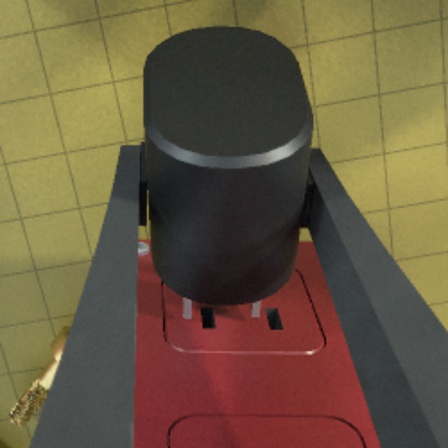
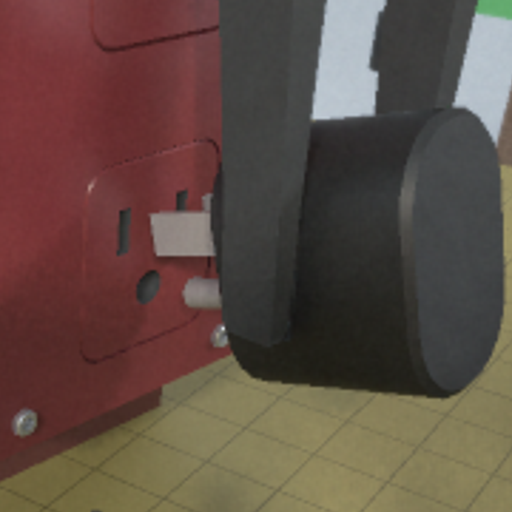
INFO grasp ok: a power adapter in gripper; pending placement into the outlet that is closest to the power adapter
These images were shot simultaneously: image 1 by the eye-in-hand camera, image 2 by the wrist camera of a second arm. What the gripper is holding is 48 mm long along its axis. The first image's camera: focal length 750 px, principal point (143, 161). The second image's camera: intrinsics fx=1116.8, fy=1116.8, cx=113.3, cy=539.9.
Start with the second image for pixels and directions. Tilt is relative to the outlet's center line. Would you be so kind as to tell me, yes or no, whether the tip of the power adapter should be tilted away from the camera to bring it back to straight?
No

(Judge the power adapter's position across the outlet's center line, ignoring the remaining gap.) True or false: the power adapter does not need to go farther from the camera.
True

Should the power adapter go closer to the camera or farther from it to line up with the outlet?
Closer

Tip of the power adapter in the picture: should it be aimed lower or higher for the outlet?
higher
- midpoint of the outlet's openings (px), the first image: (237, 303)
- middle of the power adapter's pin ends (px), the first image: (218, 285)
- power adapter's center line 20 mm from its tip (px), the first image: (220, 212)
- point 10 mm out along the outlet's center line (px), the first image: (240, 259)
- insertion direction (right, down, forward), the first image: [-0.01, 0.93, 0.38]
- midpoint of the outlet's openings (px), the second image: (150, 253)
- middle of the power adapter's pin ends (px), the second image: (185, 256)
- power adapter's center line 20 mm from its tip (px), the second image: (287, 257)
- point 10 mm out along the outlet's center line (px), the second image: (196, 274)
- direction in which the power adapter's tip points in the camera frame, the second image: [-0.71, -0.18, 0.68]
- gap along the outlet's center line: 4.0 mm
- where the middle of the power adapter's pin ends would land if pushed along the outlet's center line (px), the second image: (167, 248)
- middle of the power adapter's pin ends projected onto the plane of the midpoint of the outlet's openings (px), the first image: (217, 302)

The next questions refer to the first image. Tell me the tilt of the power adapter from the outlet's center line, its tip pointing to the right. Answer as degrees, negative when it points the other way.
0.8
